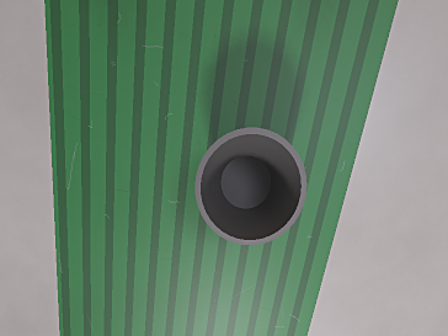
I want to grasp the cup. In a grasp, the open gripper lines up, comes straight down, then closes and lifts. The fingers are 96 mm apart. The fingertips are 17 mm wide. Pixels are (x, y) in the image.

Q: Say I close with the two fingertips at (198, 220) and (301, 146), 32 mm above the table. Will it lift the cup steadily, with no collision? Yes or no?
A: Yes
